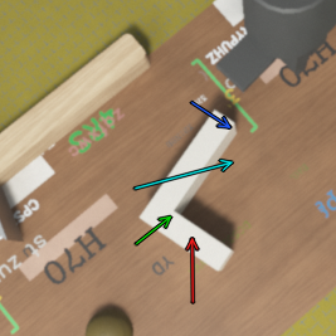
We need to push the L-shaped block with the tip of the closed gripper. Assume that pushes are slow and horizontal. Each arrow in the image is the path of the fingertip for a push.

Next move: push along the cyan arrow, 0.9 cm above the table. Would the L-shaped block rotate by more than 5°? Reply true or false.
true
